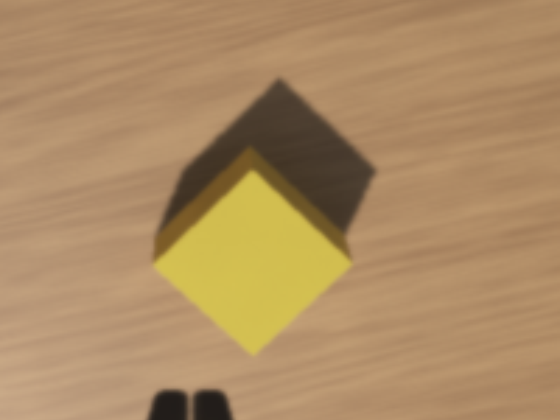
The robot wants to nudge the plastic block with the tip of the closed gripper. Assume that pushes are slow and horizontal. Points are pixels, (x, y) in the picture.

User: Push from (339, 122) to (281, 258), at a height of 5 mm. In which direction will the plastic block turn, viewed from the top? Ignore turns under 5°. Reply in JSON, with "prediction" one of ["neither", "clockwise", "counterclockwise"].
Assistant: {"prediction": "clockwise"}
